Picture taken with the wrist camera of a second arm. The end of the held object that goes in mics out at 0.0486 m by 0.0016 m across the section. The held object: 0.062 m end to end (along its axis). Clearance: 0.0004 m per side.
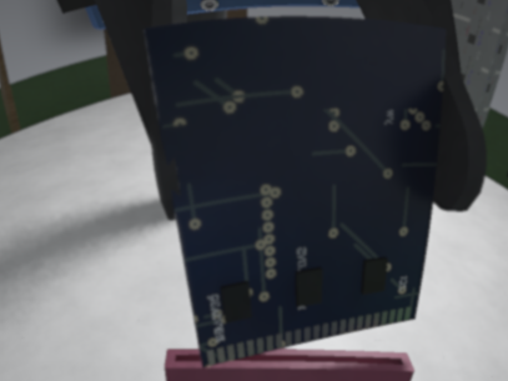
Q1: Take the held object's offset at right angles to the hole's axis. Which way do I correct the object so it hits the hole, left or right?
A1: left
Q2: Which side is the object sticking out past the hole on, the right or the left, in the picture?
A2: right
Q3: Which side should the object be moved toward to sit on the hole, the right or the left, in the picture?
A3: left
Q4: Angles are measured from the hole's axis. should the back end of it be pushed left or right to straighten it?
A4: right
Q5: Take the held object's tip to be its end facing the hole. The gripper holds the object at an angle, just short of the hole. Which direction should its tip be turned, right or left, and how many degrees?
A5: Left, 6 degrees
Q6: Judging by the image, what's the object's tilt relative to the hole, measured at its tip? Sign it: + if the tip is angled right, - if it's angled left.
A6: 6°
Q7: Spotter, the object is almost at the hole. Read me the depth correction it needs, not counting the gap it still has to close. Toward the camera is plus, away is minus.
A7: +2.2 mm
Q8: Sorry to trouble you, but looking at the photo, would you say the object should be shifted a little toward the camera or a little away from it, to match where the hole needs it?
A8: toward
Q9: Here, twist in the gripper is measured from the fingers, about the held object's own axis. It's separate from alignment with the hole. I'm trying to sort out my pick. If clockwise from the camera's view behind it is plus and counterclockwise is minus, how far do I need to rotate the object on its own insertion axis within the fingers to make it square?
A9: 15°
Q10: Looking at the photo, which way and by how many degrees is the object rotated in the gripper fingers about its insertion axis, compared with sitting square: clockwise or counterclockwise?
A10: counterclockwise, 15°
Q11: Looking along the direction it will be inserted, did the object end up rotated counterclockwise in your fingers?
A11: Yes
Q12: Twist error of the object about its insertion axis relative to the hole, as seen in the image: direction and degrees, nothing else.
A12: counterclockwise 15°
